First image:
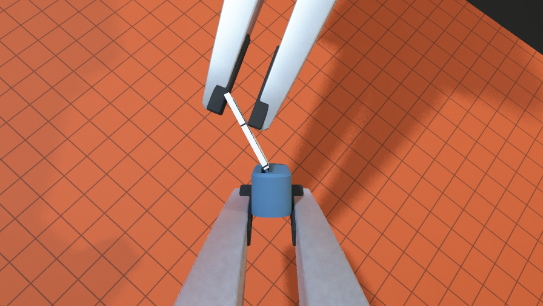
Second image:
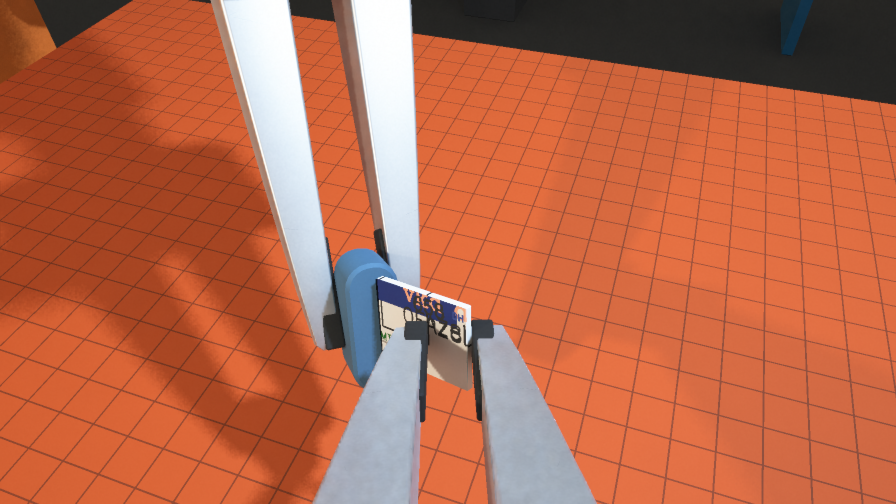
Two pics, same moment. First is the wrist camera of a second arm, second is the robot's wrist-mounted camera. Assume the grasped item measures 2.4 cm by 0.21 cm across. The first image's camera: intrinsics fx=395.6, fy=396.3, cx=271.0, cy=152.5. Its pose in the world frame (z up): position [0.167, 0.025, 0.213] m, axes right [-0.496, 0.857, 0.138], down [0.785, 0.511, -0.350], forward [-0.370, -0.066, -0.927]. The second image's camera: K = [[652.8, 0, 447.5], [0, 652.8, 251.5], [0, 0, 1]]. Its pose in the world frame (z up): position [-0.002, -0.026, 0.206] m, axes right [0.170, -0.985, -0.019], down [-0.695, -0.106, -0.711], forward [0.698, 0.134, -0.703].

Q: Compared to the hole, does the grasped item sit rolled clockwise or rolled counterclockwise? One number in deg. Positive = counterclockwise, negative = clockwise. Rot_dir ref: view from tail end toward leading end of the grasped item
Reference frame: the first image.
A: 1
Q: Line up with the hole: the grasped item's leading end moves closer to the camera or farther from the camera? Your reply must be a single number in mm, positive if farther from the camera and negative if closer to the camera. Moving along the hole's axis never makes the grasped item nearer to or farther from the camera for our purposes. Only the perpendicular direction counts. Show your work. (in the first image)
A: The first image: leading end at (267, 166), hole at (265, 169)
The second image: leading end at (382, 315), hole at (384, 319)
Let g be the gap along the axis, d the offset away from the first image's camera, and s the offset to the right in the first image
s ≈ 0.8 mm
In the first image it looks 0.9 mm out along the axis: 0.99 g + 0.12 d = 0.9
In the second image it looks -1.2 mm out along the axis: 0.46 g + 0.79 d - 0.41 s = -1.2
Solving: g = 1.1 mm, d = -1.8 mm
=> 1.8
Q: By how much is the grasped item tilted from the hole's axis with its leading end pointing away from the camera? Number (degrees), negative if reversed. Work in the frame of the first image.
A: -3
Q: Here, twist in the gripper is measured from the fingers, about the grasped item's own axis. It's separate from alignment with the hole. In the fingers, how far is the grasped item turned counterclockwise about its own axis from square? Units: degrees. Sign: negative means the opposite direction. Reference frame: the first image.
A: 1
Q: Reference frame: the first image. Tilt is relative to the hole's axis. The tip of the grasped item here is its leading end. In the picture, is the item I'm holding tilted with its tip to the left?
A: No
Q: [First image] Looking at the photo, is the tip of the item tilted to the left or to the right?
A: To the right.
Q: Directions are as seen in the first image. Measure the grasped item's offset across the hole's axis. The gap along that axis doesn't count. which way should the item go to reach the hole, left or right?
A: left
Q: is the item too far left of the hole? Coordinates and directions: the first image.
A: no
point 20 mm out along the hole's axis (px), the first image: (265, 120)
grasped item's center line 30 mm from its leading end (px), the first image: (231, 101)
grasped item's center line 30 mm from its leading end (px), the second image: (463, 347)
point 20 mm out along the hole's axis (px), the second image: (405, 347)
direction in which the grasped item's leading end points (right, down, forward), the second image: [-0.76, -0.21, 0.61]
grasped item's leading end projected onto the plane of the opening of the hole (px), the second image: (381, 314)
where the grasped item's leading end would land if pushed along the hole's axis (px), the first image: (267, 169)
